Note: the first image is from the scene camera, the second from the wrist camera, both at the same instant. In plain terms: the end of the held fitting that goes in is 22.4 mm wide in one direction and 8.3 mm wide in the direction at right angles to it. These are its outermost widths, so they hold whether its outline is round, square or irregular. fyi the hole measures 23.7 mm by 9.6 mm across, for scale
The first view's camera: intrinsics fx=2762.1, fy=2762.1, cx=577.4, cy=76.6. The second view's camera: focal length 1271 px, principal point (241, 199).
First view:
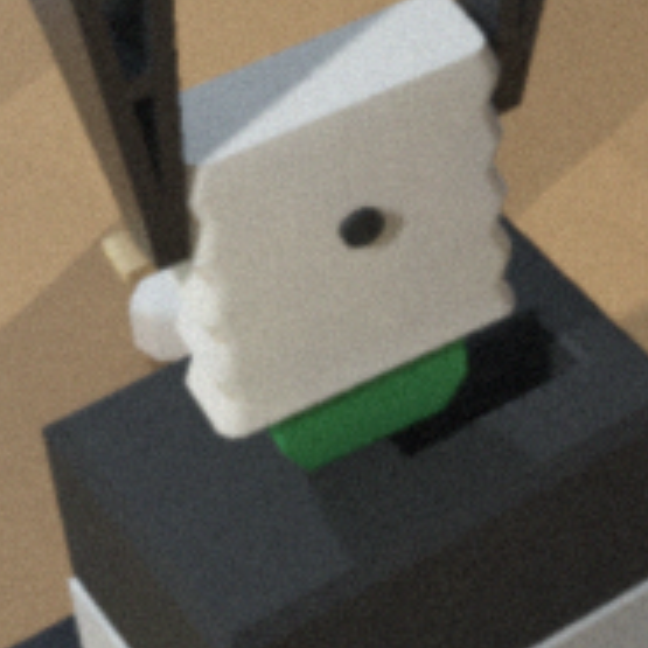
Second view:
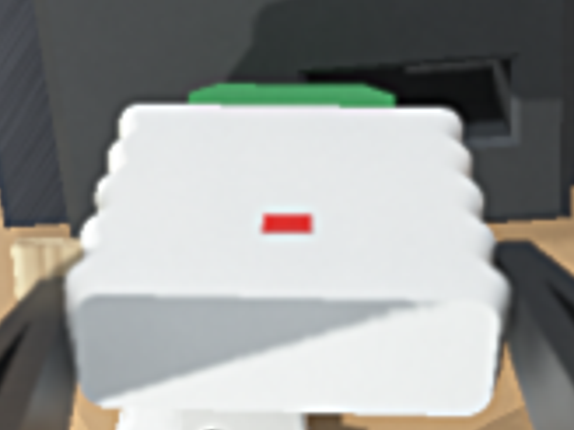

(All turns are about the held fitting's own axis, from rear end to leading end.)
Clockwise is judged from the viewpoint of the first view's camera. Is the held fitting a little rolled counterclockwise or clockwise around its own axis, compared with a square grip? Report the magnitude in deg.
Clockwise, 4.9°

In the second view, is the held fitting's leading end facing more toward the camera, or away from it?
Away

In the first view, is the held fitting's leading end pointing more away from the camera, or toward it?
Away

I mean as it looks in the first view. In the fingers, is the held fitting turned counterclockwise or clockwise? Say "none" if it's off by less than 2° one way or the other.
Clockwise
